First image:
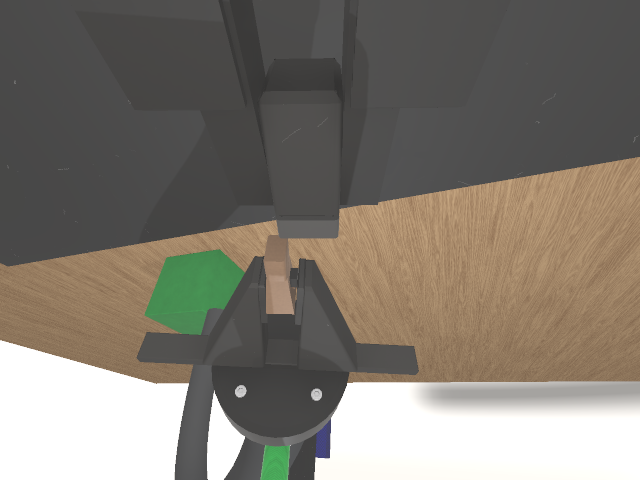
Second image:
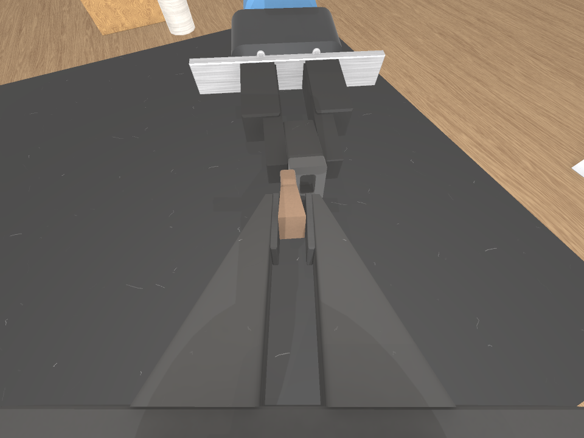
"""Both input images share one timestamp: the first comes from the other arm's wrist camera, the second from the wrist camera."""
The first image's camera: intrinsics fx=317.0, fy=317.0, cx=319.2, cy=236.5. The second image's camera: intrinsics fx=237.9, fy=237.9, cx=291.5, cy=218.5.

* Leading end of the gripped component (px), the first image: [276, 247]
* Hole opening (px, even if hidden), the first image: [309, 212]
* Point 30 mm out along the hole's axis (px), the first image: [313, 272]
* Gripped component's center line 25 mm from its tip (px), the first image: [281, 295]
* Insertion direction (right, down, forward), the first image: [-0.02, -0.69, -0.73]
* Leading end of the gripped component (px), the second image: [287, 179]
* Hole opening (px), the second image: [307, 184]
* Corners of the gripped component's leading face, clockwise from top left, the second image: [280, 170], [294, 169], [294, 187], [281, 188]
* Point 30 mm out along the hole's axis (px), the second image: [318, 237]
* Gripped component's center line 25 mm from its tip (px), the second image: [291, 226]
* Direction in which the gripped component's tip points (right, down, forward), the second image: [-0.07, -0.79, 0.62]
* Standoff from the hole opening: 5.4 mm
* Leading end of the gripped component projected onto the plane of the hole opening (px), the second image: [286, 170]
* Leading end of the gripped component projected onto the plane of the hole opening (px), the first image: [273, 235]

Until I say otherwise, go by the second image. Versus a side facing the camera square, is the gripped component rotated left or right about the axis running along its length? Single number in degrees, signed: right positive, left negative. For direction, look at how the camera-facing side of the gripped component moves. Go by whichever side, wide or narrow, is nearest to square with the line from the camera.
+3

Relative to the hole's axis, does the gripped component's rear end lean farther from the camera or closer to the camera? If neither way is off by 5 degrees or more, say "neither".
neither

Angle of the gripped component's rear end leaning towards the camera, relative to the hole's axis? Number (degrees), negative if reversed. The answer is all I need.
+1

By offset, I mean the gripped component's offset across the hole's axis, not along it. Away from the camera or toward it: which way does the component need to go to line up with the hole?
away

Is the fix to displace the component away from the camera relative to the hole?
Yes

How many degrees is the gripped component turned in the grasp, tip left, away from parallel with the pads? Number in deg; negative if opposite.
+4

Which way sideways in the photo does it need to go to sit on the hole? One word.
right

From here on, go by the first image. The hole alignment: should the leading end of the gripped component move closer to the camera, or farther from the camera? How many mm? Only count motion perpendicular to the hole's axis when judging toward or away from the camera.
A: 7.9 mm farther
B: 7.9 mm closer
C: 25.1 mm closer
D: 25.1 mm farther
A
